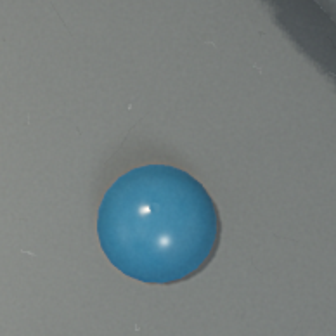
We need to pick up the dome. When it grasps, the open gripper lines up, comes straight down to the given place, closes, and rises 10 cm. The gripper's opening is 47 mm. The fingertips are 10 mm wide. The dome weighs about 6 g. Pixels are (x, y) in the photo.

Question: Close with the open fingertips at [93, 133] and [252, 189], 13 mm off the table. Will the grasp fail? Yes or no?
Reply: Yes
